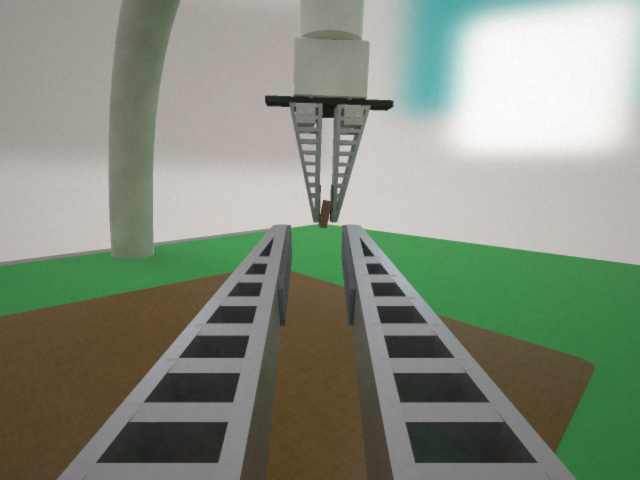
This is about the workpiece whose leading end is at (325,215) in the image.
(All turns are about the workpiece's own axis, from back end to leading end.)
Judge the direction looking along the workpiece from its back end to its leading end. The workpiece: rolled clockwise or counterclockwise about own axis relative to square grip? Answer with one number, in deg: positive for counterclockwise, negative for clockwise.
+10.2

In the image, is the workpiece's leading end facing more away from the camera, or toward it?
Toward
